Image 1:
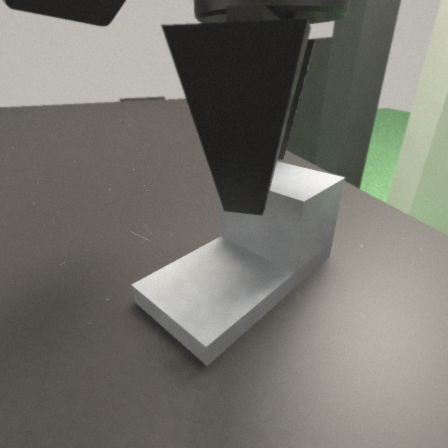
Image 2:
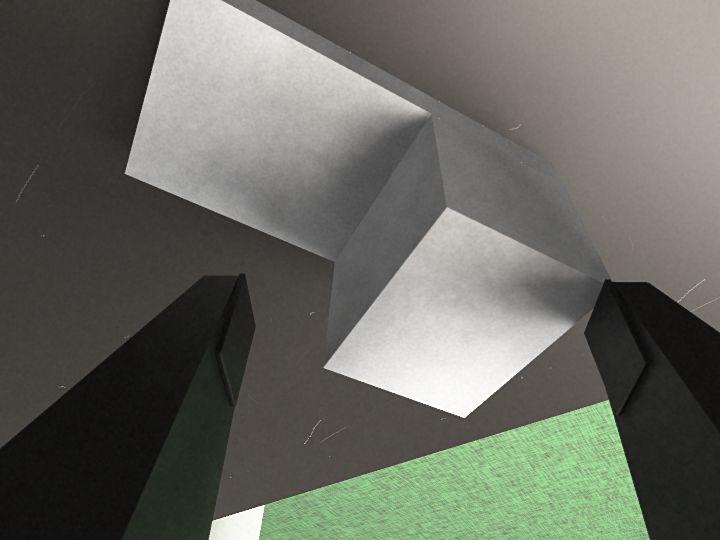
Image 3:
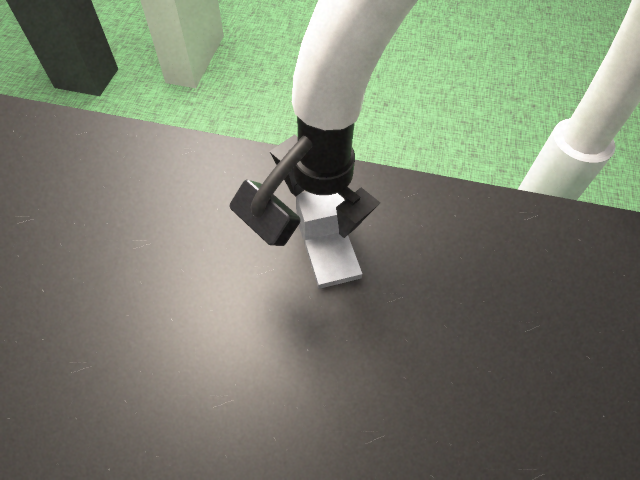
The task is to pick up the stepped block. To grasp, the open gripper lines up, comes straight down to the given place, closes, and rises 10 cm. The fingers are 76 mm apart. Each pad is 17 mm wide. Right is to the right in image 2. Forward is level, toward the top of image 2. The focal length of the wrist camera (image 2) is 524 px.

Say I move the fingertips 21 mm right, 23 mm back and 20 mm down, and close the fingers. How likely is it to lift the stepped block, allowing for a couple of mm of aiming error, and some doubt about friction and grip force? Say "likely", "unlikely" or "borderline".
unlikely
